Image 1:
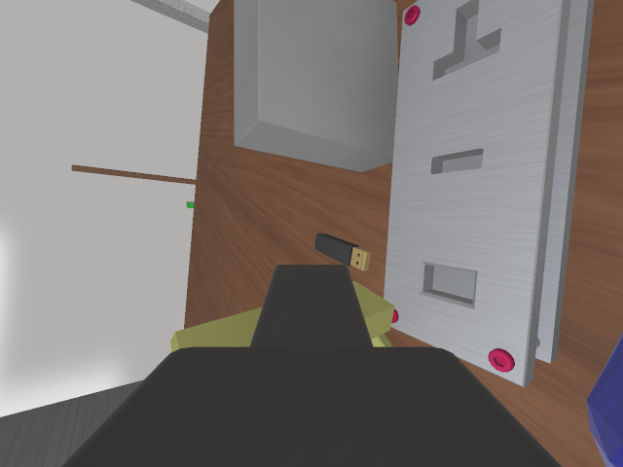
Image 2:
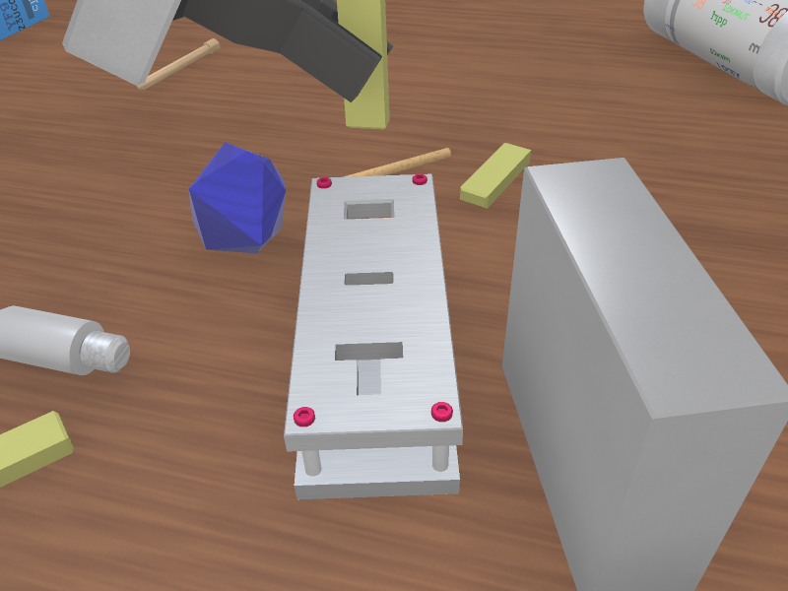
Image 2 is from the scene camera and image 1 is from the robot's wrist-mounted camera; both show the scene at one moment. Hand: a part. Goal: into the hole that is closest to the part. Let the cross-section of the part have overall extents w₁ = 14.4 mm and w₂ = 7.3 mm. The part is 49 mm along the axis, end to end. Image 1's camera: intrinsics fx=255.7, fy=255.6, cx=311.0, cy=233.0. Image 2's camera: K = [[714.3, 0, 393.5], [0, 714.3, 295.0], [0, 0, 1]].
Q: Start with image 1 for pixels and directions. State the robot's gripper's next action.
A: Swing the part's tail end 6.1° up in the image and 2.5° towards the camera, pivoting on its tip. Roll it 12.8° counterclockwise, as seen from its tail end. Shift the part 1.8 mm up in the image and 2.3 mm towards the camera. Then slide it straight in.
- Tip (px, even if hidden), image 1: (373, 303)
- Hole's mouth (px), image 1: (445, 283)
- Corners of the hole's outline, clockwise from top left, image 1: (423, 264), (473, 273), (470, 305), (421, 291)
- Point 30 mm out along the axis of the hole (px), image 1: (388, 293)
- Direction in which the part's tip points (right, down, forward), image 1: [0.82, -0.10, 0.56]
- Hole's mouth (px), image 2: (369, 208)
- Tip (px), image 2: (368, 125)
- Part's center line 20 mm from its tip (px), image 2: (365, 70)
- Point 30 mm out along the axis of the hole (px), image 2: (364, 140)
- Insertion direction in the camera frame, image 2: [0.03, 0.74, 0.67]
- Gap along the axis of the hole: 34.5 mm
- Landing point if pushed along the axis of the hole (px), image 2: (372, 205)
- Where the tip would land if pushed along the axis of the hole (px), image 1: (440, 289)
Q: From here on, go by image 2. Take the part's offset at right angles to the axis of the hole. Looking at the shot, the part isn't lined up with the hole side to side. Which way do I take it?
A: Left
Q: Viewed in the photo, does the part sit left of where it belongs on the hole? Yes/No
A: No
